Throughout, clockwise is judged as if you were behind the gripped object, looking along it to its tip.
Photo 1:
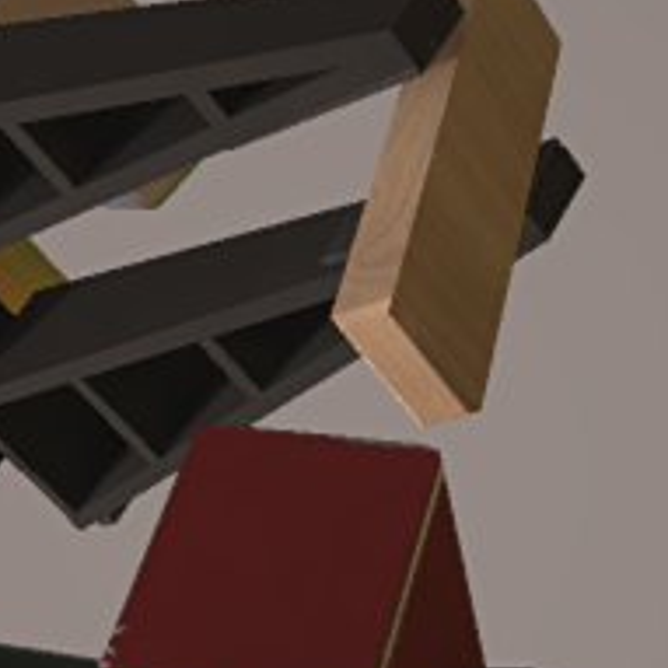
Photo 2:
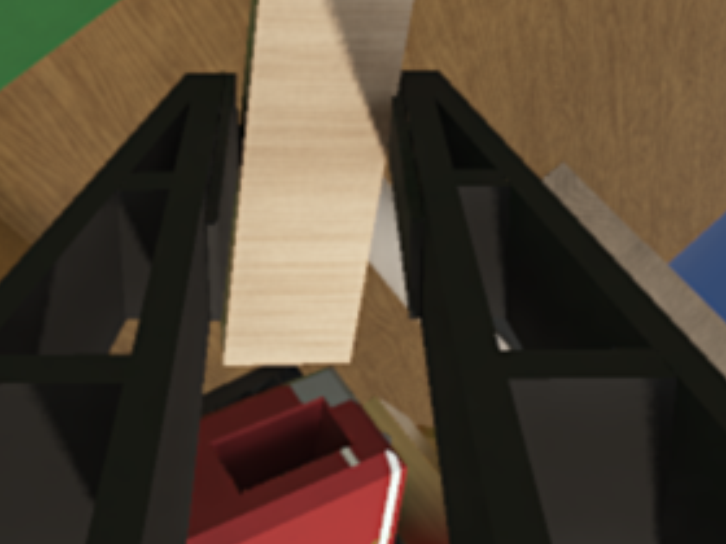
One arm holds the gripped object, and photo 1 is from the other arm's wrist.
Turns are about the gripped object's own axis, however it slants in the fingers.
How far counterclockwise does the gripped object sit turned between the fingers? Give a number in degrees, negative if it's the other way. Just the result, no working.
6
